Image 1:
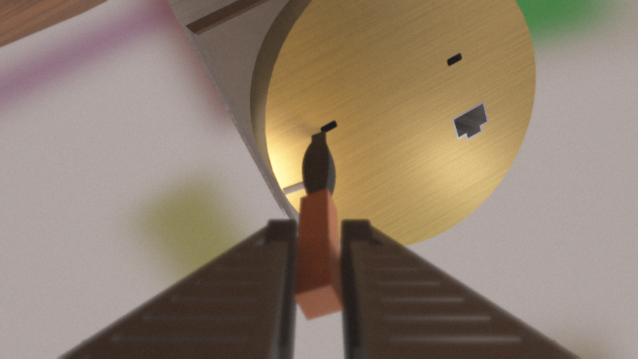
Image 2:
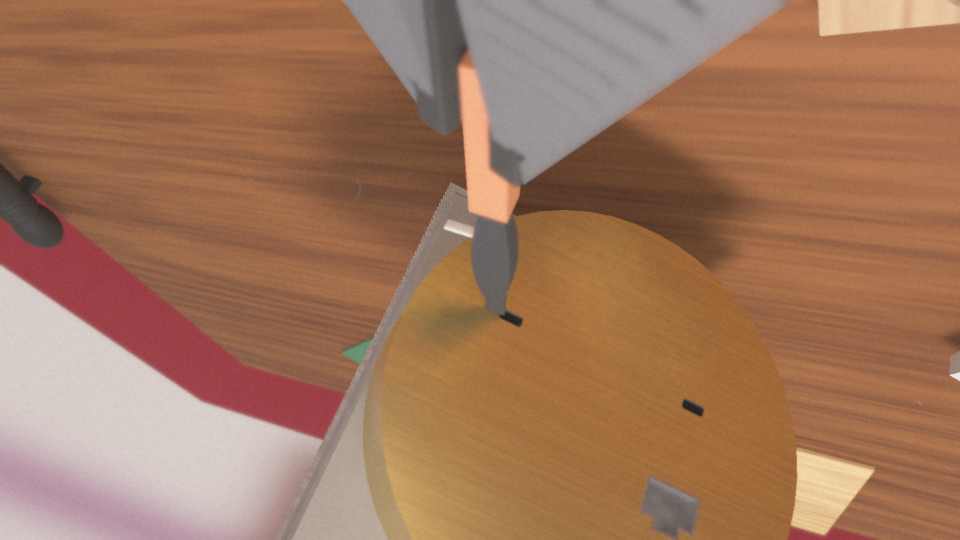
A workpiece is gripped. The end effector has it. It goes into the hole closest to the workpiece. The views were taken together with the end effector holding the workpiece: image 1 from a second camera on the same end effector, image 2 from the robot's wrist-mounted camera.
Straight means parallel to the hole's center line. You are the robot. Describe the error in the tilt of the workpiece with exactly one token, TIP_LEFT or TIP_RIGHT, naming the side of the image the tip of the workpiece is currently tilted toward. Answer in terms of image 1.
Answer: TIP_RIGHT

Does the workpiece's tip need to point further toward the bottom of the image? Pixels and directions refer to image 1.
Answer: Yes

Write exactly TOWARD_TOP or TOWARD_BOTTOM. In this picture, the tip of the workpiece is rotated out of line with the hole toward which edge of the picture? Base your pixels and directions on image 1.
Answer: TOWARD_TOP

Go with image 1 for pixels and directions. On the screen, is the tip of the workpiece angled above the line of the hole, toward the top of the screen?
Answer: Yes

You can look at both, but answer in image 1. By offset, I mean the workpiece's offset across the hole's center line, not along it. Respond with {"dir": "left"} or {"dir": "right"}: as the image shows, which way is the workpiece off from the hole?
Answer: {"dir": "left"}

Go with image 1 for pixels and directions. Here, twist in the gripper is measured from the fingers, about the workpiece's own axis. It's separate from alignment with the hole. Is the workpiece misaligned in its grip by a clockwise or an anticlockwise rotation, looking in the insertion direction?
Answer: Anticlockwise

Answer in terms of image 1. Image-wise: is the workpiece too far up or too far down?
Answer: Too far down

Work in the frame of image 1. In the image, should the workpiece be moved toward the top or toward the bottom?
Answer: Top

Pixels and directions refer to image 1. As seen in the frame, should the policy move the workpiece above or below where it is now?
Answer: Above
